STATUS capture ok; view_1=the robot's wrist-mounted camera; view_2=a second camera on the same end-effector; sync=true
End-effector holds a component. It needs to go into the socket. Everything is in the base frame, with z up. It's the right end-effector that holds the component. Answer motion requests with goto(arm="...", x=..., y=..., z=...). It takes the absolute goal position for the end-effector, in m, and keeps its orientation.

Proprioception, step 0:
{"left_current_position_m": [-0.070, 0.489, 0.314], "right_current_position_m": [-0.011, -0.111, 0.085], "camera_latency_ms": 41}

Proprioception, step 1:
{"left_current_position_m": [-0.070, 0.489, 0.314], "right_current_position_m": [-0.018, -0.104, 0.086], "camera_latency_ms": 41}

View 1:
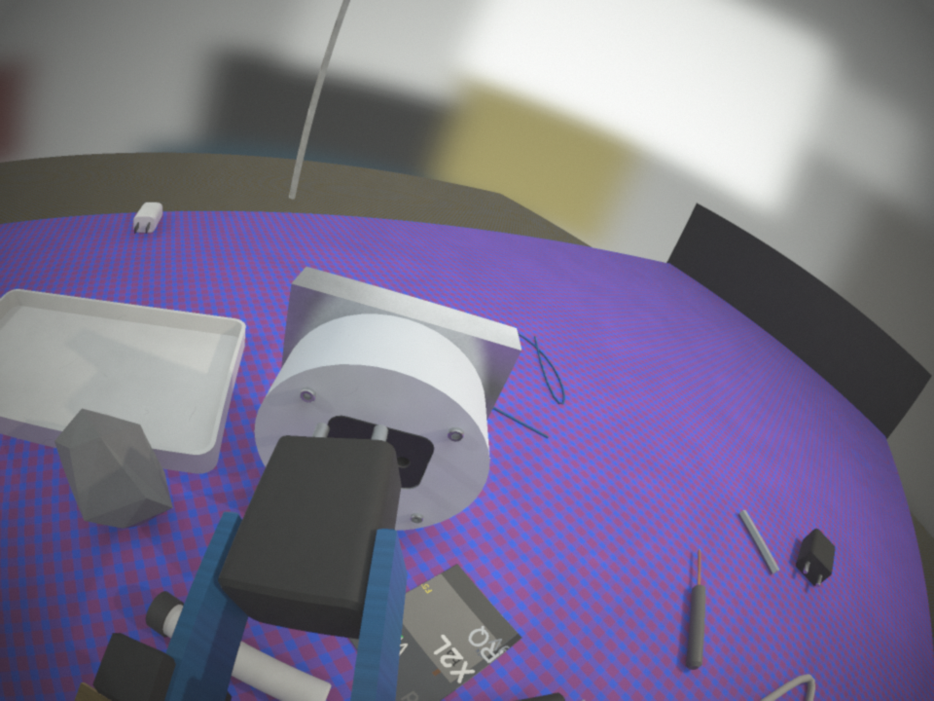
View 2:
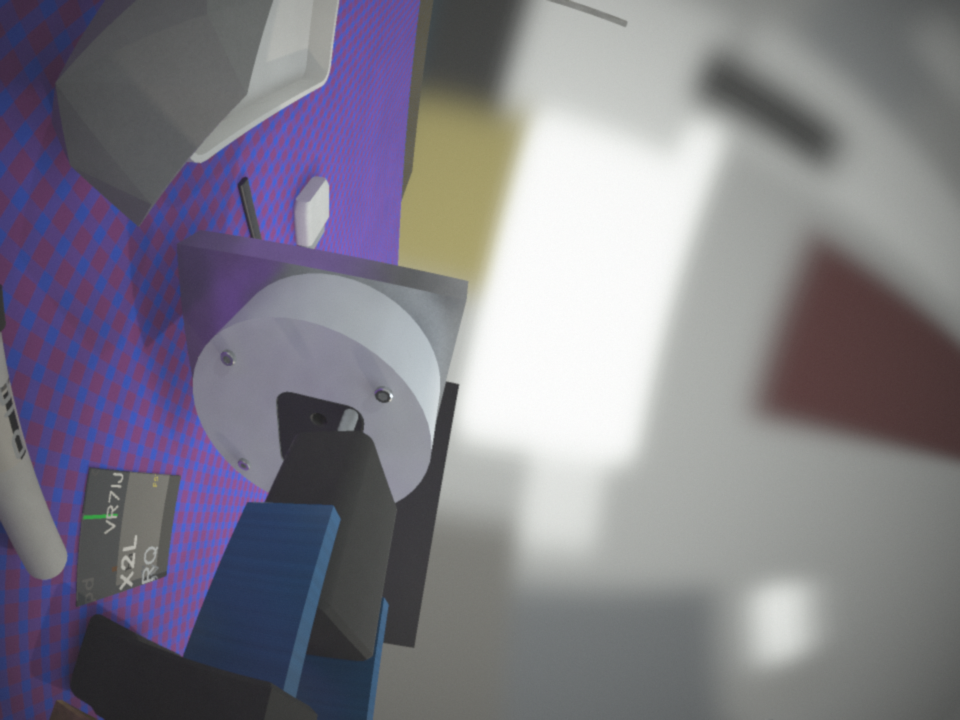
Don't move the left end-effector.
goto(arm="left", x=-0.070, y=0.489, z=0.314)
